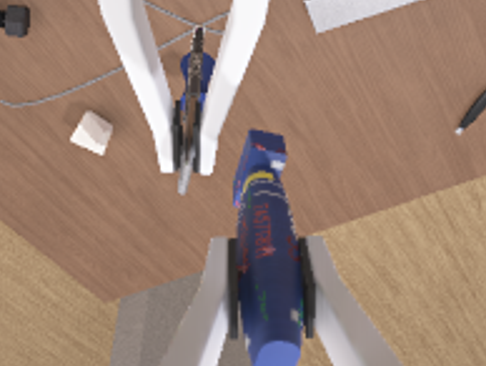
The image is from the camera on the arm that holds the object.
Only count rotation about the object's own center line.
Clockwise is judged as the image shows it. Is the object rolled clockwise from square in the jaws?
Yes

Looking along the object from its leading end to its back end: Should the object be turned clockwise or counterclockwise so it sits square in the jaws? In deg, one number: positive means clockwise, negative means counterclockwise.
+14.9
